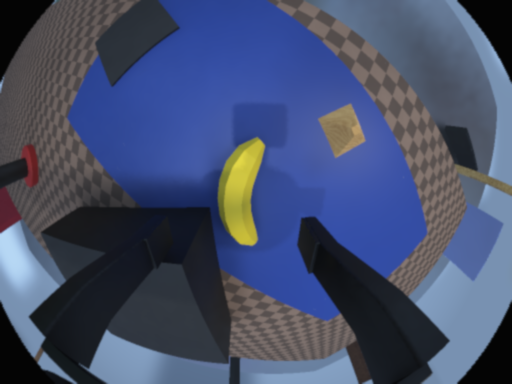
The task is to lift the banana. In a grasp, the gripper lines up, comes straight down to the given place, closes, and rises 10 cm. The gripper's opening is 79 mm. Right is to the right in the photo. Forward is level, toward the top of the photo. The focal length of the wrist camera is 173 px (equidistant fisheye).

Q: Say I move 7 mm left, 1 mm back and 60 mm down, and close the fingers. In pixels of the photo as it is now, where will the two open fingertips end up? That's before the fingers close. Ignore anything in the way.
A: (189, 198) and (274, 198)

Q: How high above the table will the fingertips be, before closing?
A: 11 mm

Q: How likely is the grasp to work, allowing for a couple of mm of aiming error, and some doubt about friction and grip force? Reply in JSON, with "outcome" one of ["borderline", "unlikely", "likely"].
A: {"outcome": "borderline"}

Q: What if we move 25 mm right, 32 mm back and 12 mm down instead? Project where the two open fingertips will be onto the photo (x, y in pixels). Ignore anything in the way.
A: (217, 259) and (320, 255)

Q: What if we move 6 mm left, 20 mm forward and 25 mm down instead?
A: (172, 187) and (283, 187)
